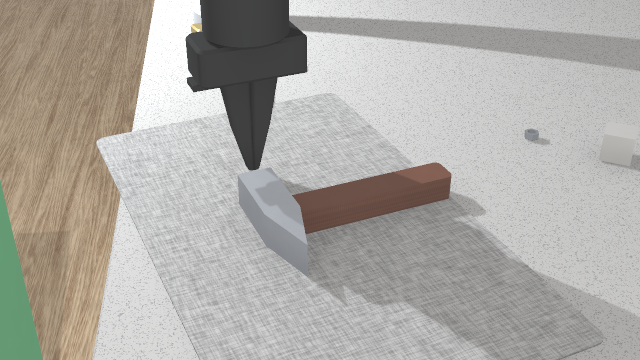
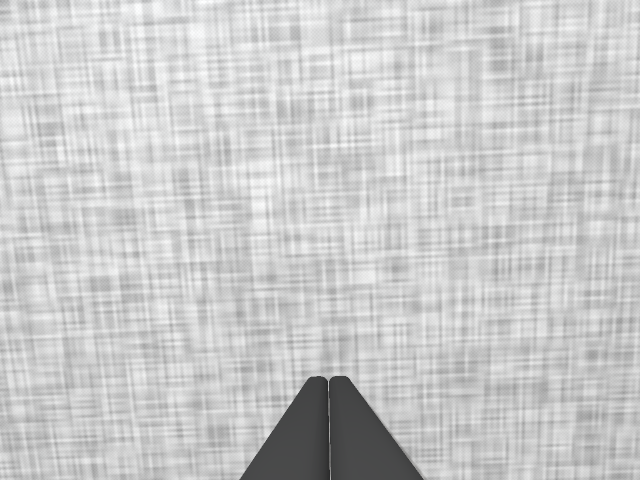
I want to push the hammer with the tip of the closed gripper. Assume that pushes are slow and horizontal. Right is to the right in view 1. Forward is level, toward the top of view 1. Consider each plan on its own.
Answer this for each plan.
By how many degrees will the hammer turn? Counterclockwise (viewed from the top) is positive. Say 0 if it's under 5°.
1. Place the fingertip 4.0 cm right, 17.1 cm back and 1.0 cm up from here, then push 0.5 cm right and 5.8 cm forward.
29
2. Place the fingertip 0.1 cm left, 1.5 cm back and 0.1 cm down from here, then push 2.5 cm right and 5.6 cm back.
0
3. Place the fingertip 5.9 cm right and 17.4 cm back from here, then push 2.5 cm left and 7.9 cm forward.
0
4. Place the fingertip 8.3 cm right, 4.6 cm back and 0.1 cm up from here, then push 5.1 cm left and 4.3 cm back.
-7
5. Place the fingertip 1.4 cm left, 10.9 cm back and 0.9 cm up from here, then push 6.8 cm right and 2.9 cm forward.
0
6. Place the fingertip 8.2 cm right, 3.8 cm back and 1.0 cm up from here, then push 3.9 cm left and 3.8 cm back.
-10
